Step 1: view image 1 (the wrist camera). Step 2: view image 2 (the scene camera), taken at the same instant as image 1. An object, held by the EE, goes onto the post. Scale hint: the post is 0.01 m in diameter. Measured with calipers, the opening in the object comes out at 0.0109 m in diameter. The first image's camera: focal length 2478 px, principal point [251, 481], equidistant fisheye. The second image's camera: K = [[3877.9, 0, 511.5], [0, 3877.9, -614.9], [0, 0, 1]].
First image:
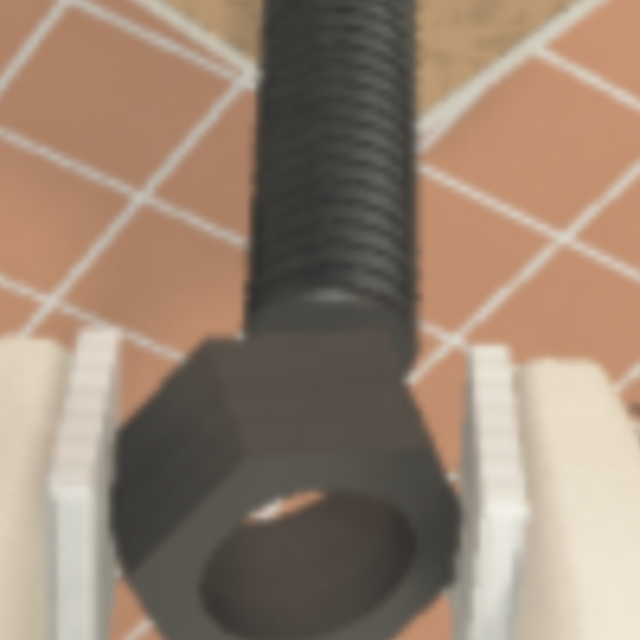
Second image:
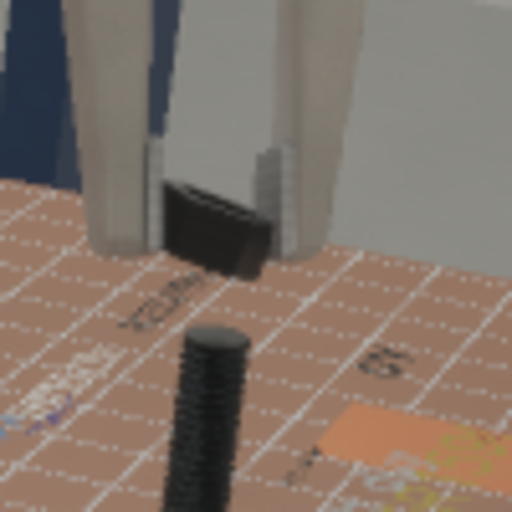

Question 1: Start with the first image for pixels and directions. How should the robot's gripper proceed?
Swing the object's rear end 17° left and 5° to the far side, pivoting on its leading end. Shift the object 3 mm right and 4 mm to the far side. Then slide it straight on.
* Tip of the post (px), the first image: [330, 355]
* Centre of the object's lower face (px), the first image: [264, 446]
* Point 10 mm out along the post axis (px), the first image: [326, 500]
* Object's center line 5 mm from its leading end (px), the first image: [289, 517]
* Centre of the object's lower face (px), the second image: [196, 259]
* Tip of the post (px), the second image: [217, 335]
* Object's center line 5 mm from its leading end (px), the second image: [210, 225]
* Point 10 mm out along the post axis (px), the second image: [225, 266]
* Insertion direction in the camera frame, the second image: [-0.13, 0.99, 0.07]
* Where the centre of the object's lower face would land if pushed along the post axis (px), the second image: [188, 325]
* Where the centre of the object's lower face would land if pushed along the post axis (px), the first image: [271, 304]
